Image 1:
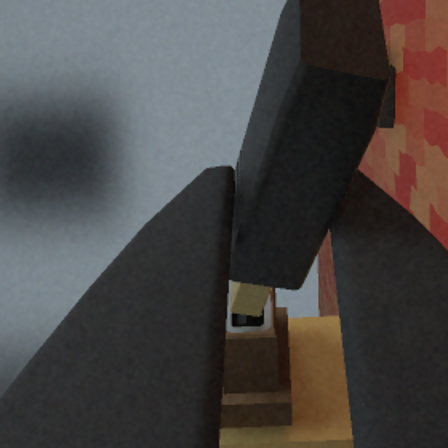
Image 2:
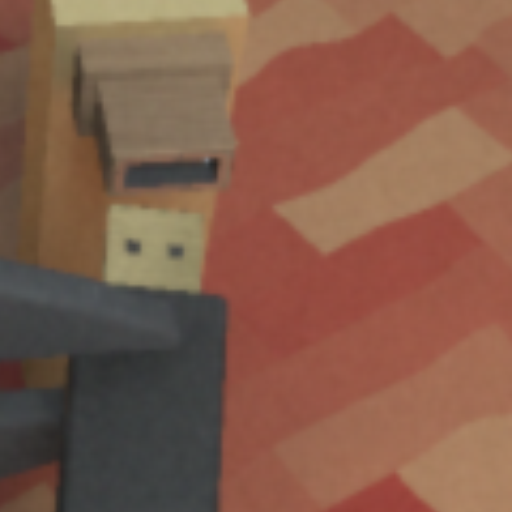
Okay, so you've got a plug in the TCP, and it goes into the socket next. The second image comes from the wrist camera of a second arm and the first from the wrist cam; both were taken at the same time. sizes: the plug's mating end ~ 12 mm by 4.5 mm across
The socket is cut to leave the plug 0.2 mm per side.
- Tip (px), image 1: (246, 280)
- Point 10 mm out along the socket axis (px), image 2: (185, 232)
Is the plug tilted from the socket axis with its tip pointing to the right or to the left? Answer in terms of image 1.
Left
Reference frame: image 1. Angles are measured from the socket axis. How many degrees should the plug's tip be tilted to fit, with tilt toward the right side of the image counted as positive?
14.0°
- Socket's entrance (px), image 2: (171, 173)
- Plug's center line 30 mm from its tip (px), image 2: (140, 441)
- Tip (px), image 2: (155, 215)
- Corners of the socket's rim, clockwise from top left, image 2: (125, 163), (220, 157), (216, 182), (122, 188)
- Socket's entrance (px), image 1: (247, 296)
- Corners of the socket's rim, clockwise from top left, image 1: (233, 270), (263, 269), (263, 326), (231, 327)
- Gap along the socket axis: 6.7 mm
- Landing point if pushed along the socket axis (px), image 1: (248, 312)
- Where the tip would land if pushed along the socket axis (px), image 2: (146, 175)
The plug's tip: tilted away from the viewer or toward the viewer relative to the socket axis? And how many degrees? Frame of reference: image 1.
Away, 12.7°
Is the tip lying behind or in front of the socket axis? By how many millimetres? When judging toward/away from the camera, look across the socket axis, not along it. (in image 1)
In front, 3.3 mm
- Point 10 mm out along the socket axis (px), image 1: (244, 248)
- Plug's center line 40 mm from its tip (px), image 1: (322, 75)
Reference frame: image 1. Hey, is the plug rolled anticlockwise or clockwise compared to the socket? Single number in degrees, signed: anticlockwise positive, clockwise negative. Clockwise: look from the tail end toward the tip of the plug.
-0.7
